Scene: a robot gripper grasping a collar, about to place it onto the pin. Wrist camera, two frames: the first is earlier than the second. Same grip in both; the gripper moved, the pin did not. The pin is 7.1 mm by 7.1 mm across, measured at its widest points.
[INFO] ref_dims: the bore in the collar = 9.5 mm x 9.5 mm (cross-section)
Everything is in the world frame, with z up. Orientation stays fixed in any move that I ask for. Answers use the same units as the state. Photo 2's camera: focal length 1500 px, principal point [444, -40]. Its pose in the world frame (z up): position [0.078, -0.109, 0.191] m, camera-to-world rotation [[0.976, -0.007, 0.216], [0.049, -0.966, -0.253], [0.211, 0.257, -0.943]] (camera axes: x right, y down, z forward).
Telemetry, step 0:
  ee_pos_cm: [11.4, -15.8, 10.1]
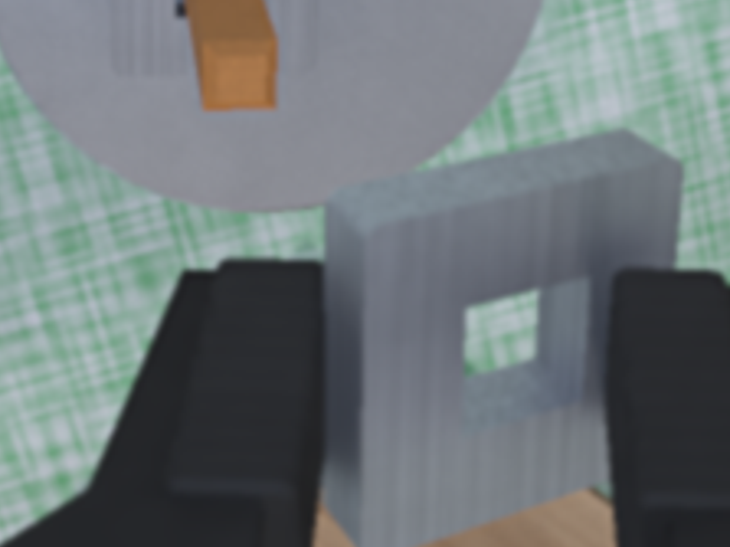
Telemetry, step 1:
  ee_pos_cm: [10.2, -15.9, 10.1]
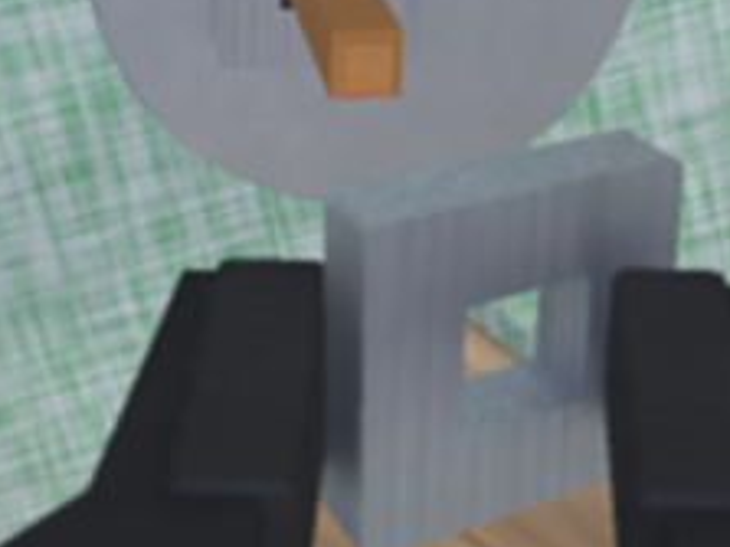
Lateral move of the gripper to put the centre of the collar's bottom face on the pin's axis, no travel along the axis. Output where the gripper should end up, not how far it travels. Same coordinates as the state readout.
[10.1, -15.6, 10.1]

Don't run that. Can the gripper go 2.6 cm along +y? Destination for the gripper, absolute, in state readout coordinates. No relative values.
[10.2, -13.3, 10.1]

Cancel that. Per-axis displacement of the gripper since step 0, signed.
[-1.2, -0.1, 0.0]

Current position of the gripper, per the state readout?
[10.2, -15.9, 10.1]
